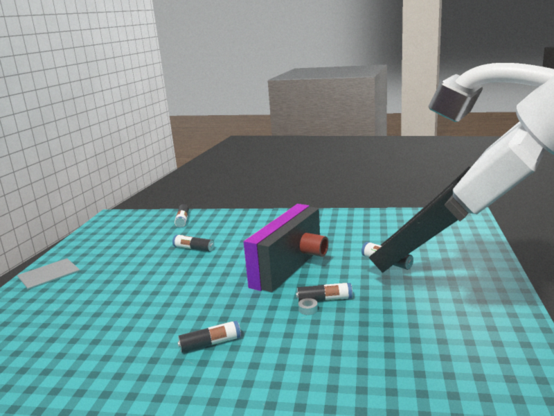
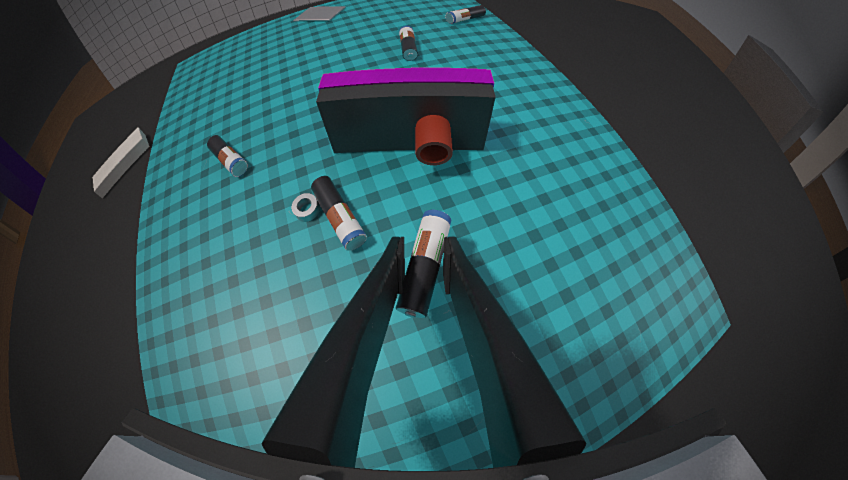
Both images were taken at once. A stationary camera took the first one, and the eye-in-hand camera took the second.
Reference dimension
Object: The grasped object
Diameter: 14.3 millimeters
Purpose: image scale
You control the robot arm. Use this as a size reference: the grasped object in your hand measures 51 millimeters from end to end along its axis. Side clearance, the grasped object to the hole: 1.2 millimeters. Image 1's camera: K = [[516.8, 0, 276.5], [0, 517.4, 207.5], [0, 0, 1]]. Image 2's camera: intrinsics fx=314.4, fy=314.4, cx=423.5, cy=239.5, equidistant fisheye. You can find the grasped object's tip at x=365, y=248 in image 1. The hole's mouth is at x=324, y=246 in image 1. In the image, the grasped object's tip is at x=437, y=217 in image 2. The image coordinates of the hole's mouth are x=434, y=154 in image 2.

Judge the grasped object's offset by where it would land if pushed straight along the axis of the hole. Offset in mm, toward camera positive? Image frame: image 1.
2.5 mm

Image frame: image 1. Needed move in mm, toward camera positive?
-2.5 mm

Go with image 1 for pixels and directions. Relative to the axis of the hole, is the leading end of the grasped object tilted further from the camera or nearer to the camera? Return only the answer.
further

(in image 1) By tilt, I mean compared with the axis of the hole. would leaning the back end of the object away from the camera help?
yes

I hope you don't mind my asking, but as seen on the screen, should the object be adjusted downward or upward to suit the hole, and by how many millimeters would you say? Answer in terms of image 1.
Downward, 5.0 mm
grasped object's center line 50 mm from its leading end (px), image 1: x=409, y=262
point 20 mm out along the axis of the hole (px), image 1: x=341, y=249
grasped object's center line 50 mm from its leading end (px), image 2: x=410, y=313
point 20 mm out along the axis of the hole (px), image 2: x=435, y=181
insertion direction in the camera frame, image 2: [-0.01, -0.91, 0.41]
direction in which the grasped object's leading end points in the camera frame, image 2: [0.25, -0.87, 0.42]
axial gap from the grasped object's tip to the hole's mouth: 45.5 mm
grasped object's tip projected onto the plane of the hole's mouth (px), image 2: x=434, y=148
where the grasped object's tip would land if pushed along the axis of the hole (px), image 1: x=323, y=241
